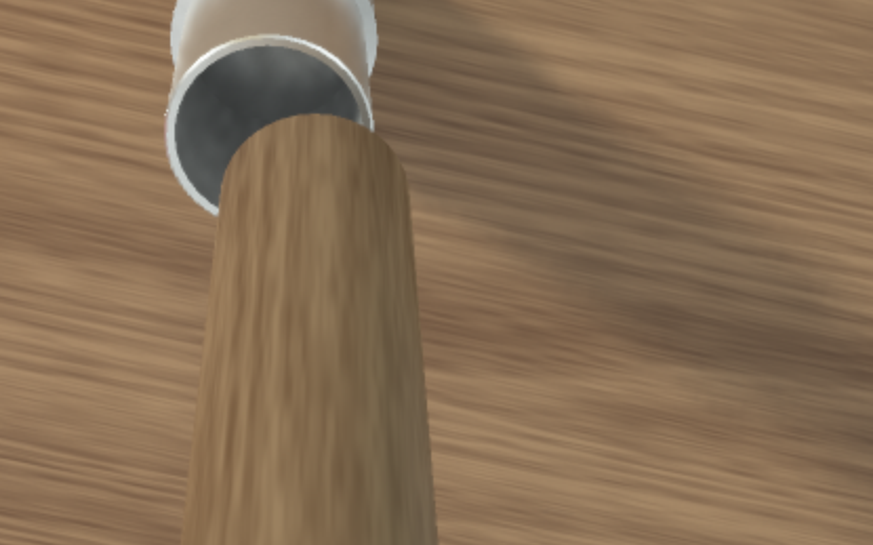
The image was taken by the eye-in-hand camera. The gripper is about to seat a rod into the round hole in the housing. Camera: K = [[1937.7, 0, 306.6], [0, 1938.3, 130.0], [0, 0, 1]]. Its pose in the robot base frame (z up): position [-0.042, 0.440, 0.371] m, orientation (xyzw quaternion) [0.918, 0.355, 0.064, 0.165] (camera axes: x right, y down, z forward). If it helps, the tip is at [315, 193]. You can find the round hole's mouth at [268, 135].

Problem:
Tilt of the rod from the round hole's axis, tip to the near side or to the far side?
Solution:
near side
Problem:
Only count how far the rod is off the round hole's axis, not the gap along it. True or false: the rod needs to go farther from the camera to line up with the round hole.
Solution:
False
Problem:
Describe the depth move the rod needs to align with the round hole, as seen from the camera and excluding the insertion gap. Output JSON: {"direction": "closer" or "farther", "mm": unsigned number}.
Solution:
{"direction": "closer", "mm": 5.7}
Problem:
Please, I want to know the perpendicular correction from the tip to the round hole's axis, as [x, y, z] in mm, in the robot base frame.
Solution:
[-8.9, -0.2, 0.0]
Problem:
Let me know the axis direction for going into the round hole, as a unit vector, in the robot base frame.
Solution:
[0.00, 0.00, -1.00]
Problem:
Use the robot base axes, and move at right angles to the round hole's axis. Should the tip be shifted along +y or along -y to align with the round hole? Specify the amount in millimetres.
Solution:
-y, 0.2 mm
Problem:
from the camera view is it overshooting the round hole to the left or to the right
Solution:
to the right
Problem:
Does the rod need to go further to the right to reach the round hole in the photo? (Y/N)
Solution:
N
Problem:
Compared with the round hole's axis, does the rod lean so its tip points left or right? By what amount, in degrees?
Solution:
right, 1°
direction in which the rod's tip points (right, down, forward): [0.01, -0.42, 0.91]
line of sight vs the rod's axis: 27°
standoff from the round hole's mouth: 7.9 mm
